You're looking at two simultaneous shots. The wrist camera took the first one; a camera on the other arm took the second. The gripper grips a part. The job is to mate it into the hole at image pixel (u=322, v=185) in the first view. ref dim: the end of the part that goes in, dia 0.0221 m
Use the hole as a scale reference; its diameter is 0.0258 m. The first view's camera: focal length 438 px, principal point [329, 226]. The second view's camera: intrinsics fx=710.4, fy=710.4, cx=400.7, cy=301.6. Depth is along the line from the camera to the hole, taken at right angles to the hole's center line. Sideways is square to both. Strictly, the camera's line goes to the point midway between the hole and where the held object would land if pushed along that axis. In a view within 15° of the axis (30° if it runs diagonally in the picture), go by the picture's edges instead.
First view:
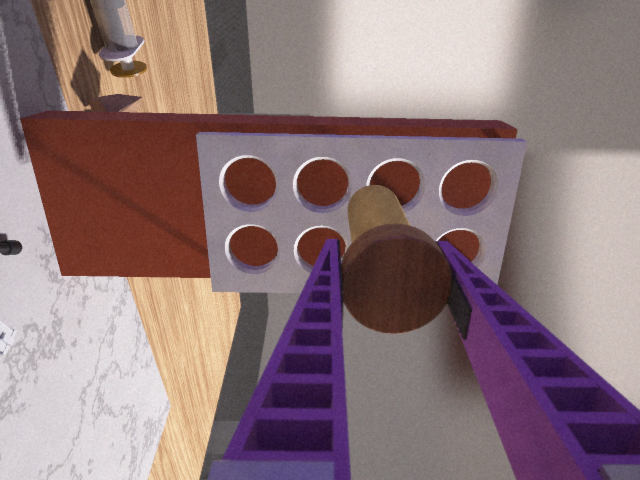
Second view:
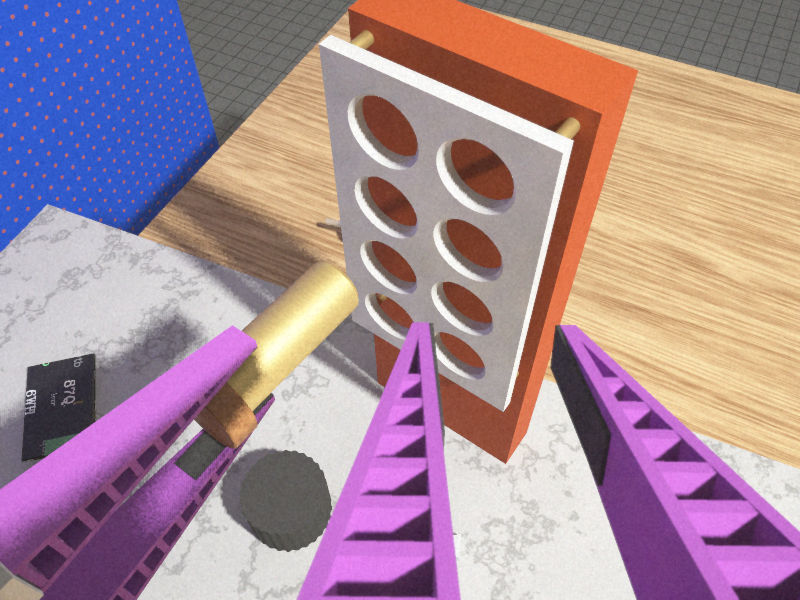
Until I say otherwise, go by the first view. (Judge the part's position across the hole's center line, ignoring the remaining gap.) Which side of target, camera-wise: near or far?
Far.
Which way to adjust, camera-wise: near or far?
Near.
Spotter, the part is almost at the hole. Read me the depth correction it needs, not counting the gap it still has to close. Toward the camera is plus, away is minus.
+3 mm
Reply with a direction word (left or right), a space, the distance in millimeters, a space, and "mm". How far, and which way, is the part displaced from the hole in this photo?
right 22 mm
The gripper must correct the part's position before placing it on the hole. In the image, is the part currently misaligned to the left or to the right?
To the right
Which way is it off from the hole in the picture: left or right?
Right
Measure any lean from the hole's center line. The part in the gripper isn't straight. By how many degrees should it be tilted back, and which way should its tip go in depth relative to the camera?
2°, tip toward the camera
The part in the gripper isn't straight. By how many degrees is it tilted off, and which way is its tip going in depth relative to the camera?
2°, tip away from the camera
